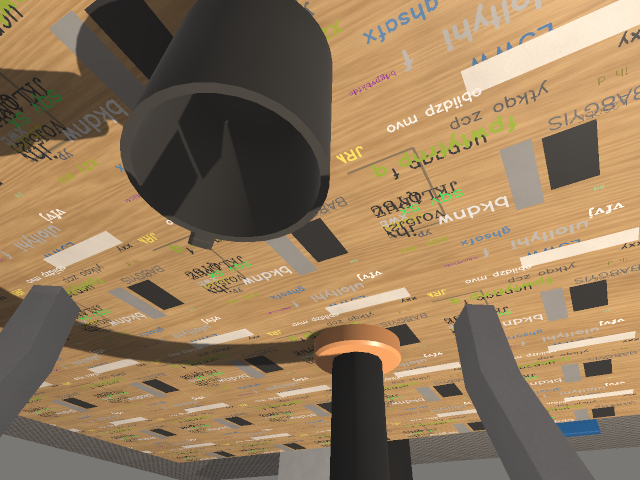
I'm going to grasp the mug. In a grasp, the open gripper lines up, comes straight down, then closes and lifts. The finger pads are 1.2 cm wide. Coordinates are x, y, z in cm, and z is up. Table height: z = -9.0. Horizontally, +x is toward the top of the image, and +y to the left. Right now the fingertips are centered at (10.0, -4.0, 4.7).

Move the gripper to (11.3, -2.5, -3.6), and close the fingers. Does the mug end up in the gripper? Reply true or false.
true

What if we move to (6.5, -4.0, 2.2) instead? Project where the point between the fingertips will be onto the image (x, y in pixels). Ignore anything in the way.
(282, 298)

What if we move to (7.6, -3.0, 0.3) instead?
(259, 239)
